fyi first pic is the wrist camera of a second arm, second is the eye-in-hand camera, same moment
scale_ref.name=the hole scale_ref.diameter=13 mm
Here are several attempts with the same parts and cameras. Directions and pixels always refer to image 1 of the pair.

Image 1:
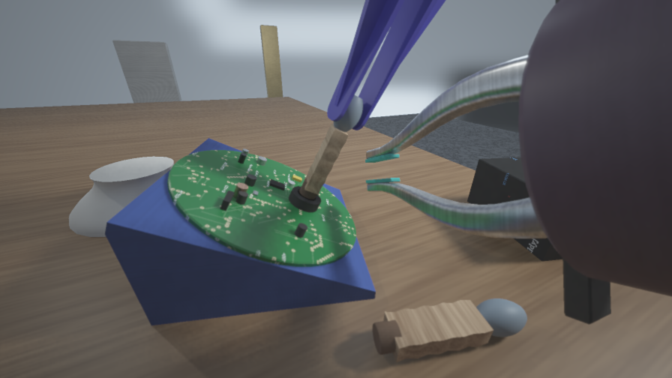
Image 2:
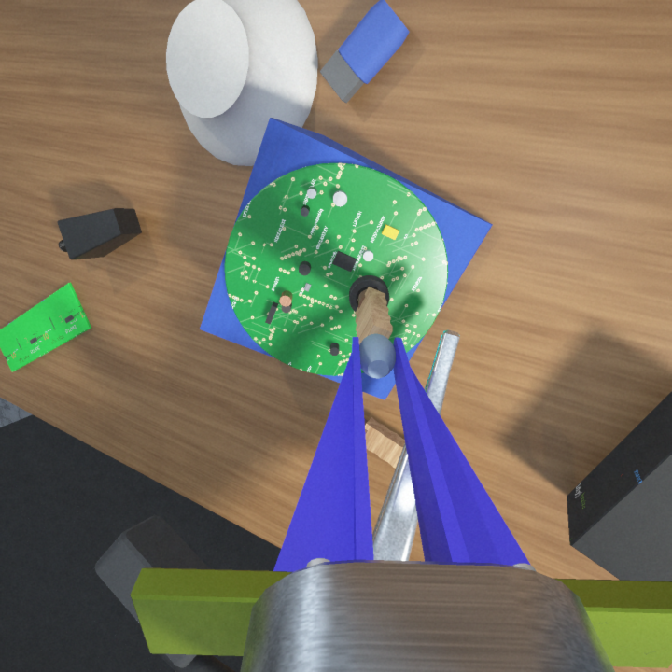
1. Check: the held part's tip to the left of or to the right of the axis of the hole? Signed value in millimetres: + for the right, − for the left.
0.0

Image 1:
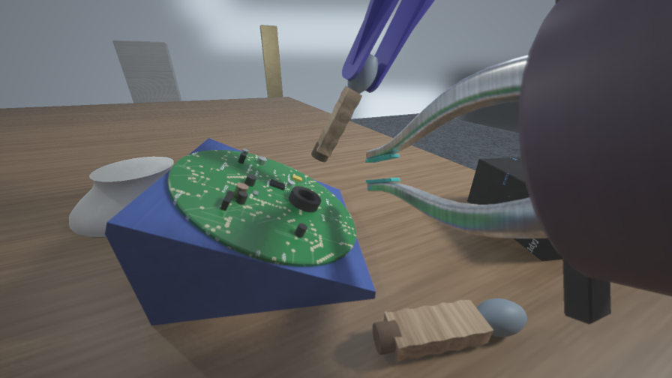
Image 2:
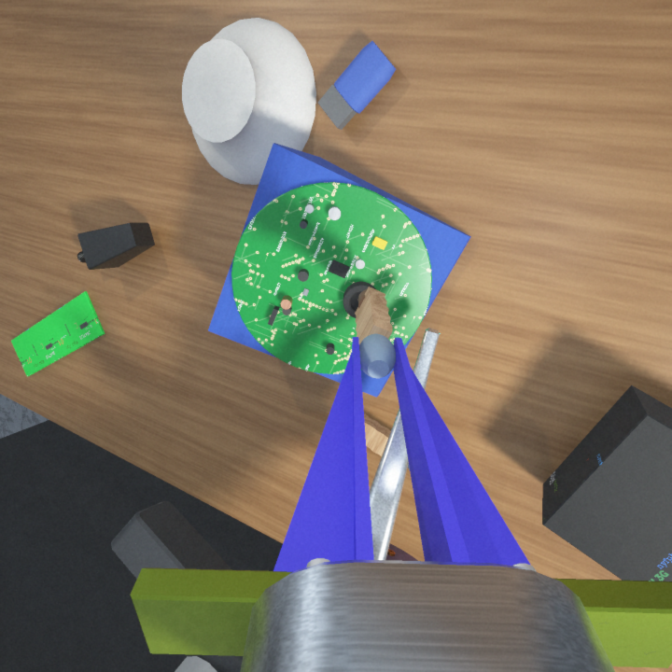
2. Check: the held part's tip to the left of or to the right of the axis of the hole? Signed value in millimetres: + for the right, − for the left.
-4.0

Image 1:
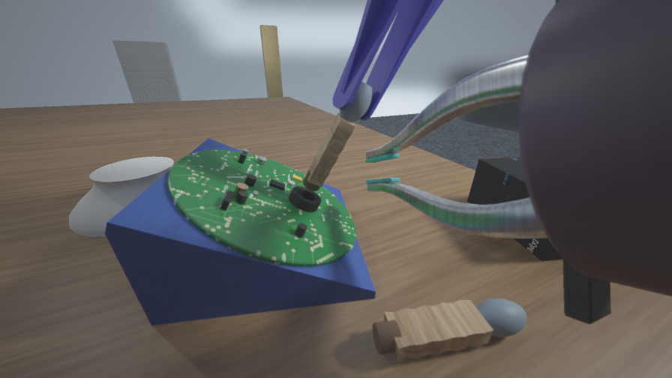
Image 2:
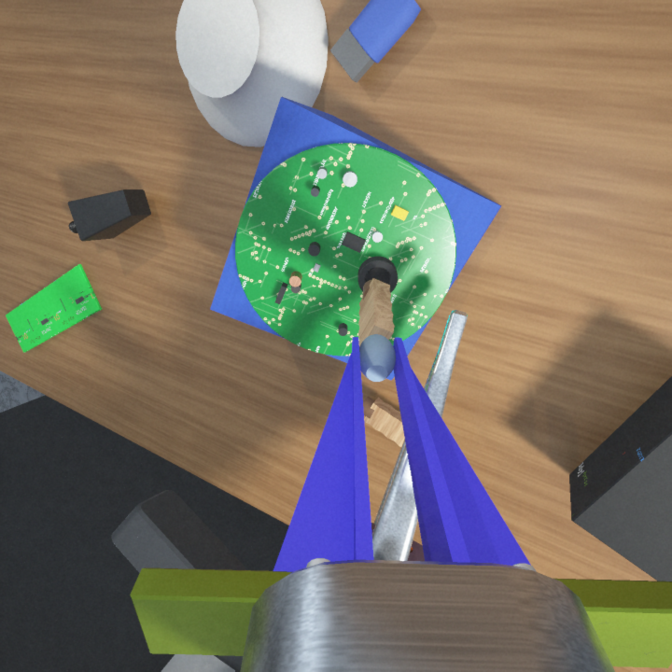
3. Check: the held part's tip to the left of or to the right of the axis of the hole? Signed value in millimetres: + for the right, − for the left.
-0.6
